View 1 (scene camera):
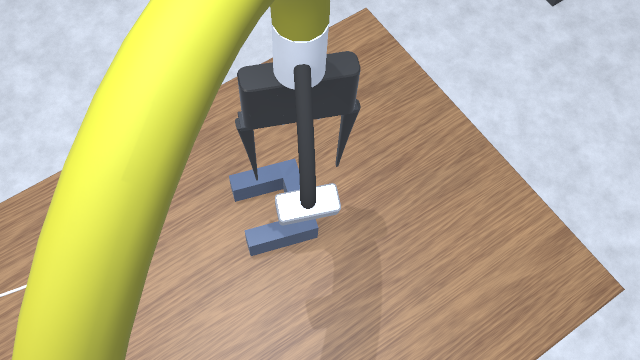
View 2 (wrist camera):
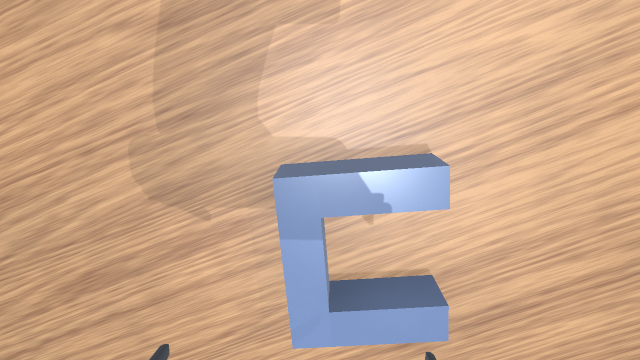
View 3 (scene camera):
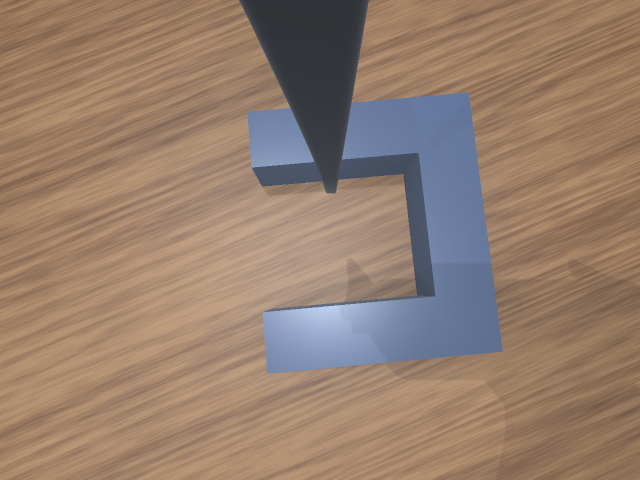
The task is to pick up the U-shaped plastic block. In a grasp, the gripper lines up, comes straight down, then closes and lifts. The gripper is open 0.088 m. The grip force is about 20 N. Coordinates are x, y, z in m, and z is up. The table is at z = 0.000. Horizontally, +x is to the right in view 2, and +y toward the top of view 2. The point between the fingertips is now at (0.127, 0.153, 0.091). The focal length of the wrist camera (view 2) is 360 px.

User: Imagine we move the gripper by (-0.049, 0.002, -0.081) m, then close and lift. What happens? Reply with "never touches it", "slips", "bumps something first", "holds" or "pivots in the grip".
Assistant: bumps something first

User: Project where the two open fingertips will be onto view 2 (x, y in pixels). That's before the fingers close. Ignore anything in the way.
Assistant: (146, 242) and (301, 246)

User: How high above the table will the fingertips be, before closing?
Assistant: 0.010 m
